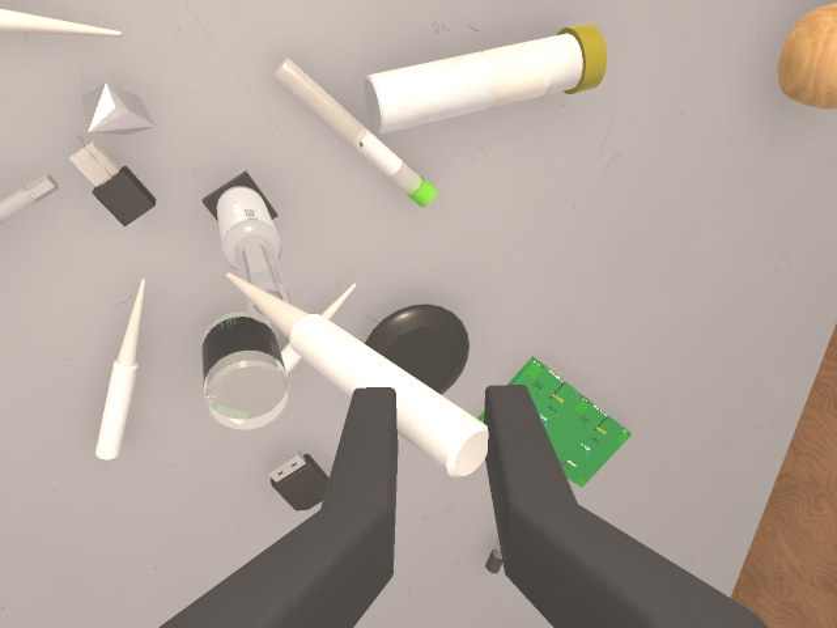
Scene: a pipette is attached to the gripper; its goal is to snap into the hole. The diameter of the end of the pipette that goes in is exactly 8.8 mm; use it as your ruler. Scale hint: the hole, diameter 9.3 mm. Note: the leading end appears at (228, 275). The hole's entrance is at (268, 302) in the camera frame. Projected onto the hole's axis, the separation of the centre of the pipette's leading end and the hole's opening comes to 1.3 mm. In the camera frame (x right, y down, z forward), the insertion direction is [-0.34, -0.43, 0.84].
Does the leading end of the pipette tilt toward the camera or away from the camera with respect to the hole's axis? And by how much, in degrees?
Toward, 2 degrees
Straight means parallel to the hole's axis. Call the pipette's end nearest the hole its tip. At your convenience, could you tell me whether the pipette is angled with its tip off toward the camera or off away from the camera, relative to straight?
Toward
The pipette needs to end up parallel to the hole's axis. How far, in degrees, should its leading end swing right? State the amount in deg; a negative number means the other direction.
21
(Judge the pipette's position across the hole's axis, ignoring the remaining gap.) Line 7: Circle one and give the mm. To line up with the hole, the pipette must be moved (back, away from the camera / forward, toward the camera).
Back, away from the camera, 12.3 mm
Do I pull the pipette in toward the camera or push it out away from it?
Push it out away from the camera, 12.3 mm.
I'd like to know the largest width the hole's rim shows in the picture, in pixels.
30 px
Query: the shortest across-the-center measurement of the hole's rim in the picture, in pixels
26 px
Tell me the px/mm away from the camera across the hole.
2.8
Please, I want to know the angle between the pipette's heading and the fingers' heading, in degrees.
40 degrees
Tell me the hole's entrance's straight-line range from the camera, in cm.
18.8 cm
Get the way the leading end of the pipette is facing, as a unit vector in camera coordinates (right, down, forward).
[-0.65, -0.36, 0.67]
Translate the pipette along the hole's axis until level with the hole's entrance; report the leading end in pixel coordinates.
(228, 273)
